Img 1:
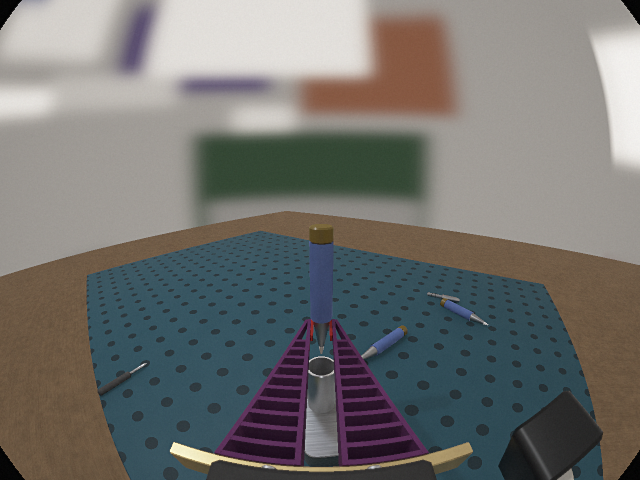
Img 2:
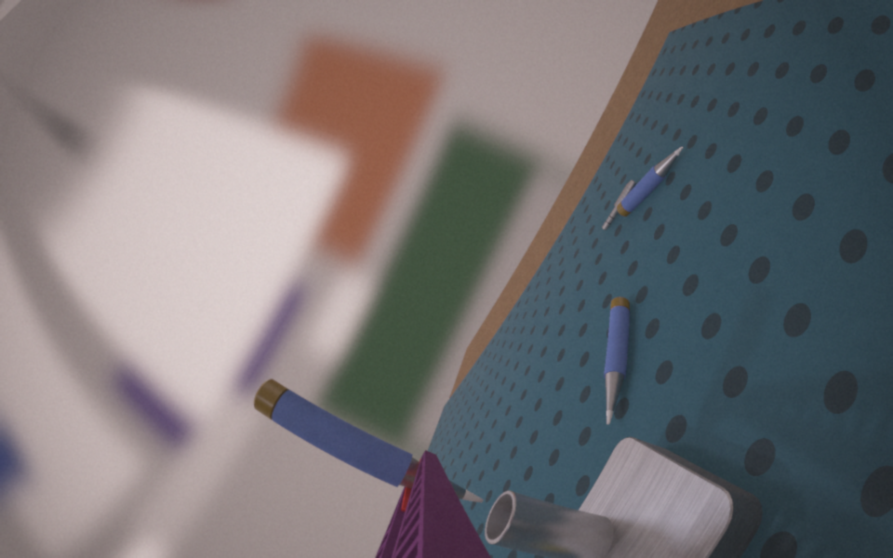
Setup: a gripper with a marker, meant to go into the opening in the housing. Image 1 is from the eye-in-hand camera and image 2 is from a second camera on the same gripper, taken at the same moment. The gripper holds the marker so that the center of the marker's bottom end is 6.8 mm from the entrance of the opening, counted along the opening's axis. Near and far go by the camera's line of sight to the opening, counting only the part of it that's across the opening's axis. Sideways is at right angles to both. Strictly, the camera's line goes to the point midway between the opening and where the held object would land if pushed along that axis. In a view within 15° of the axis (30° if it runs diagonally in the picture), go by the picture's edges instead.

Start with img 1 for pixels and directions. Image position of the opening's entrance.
(321, 366)
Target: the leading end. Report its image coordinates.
(321, 353)
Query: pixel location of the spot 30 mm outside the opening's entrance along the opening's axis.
(321, 336)
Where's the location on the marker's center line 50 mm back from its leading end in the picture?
(321, 297)
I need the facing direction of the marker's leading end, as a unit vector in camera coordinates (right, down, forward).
[0.00, 0.97, 0.24]
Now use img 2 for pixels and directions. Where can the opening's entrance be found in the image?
(499, 516)
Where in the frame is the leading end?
(482, 500)
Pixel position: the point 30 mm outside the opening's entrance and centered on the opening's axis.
(428, 492)
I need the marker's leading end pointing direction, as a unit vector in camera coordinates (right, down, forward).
[0.90, 0.44, -0.02]
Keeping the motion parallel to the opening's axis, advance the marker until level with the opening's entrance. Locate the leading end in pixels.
(497, 505)
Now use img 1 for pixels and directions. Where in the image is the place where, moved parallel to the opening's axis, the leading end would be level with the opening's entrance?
(321, 359)
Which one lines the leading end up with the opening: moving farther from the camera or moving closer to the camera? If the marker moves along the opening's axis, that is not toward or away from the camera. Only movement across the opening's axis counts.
closer
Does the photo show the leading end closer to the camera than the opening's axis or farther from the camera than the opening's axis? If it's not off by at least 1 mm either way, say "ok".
farther
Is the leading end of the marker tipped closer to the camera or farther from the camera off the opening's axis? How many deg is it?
0°
